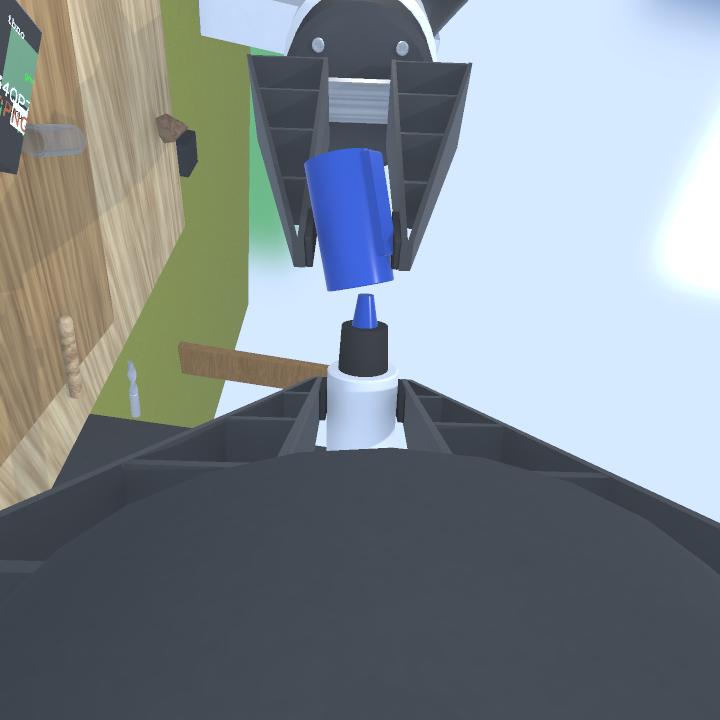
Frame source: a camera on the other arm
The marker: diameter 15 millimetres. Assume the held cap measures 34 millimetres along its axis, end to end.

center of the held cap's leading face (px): (360, 285)
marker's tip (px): (366, 295)
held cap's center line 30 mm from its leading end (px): (342, 176)
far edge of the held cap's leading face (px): (361, 284)
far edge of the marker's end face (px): (366, 293)
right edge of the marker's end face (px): (373, 295)
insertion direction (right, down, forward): [-0.03, 0.94, 0.33]
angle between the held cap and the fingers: 54°
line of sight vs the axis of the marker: 78°
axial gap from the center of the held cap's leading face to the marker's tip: 2.5 mm
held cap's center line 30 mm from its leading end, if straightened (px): (364, 172)
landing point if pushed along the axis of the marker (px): (360, 294)
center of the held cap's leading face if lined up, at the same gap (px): (366, 286)

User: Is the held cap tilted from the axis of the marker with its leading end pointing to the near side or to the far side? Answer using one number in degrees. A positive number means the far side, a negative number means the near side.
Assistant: -9

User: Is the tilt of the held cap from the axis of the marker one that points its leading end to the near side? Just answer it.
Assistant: yes

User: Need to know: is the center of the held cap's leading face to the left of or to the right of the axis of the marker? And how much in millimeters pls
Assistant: left, 1.6 mm

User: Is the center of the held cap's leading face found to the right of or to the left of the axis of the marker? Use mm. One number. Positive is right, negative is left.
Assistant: -1.6

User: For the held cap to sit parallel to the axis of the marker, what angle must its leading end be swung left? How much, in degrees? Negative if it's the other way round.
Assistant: 12

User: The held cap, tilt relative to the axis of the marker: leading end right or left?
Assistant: right
